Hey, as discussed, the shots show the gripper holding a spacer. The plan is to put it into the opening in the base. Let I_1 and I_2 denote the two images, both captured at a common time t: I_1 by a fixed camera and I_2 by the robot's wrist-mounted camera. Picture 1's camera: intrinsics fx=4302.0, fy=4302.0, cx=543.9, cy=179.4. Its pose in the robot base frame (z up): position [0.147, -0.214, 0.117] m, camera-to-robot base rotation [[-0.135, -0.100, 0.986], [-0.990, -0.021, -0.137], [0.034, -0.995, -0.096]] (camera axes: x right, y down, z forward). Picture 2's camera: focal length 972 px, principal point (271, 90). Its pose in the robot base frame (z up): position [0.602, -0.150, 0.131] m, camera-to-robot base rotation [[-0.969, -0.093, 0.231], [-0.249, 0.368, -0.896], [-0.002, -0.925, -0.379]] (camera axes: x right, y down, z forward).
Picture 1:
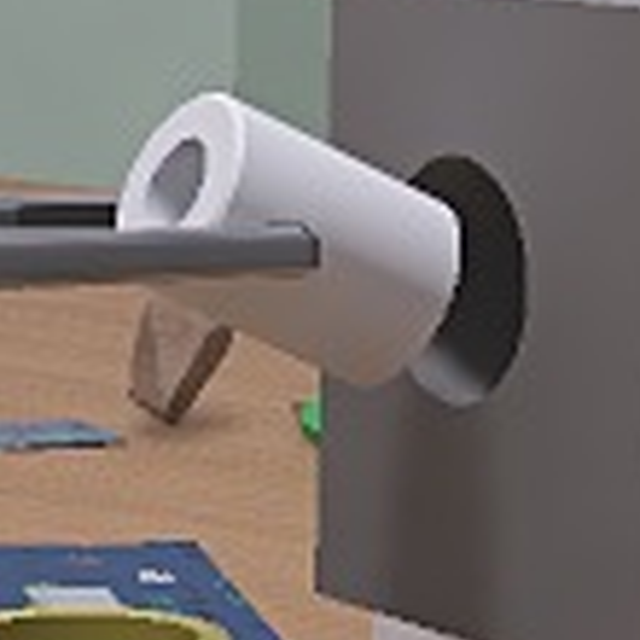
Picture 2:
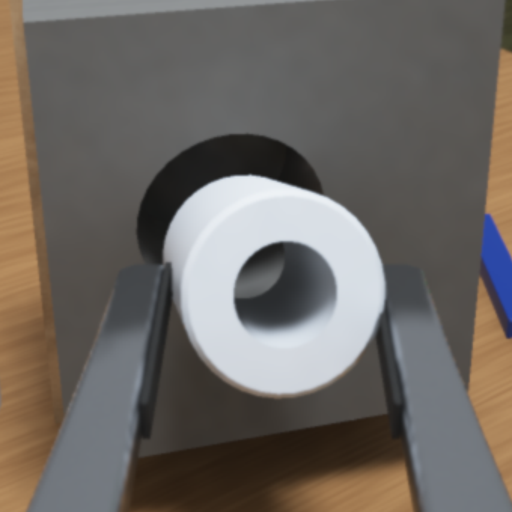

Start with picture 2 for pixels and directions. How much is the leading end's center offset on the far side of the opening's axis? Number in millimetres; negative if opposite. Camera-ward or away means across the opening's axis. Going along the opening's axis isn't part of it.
1

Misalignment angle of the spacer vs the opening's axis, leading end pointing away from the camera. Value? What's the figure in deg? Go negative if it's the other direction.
23.8

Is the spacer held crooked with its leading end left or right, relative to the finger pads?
Left

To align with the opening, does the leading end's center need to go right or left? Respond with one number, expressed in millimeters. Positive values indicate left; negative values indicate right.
0

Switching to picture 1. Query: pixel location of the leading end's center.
(395, 292)

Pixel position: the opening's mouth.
(454, 279)

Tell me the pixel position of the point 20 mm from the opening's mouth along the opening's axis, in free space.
(309, 286)

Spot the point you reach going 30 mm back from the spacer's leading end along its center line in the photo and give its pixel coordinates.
(187, 192)

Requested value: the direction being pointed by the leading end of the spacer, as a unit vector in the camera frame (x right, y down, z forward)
[0.75, 0.38, 0.54]

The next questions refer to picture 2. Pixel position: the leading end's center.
(244, 256)

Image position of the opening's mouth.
(232, 221)

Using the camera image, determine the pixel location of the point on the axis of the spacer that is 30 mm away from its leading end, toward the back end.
(282, 291)

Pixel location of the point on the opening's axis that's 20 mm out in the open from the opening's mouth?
(264, 295)

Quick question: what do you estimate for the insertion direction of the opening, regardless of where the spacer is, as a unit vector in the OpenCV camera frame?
[-0.24, -0.37, 0.90]

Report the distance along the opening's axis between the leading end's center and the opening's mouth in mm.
8 mm

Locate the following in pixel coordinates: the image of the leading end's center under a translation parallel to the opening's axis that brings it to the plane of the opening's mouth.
(232, 228)

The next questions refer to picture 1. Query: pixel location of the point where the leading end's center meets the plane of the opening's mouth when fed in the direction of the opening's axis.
(453, 289)
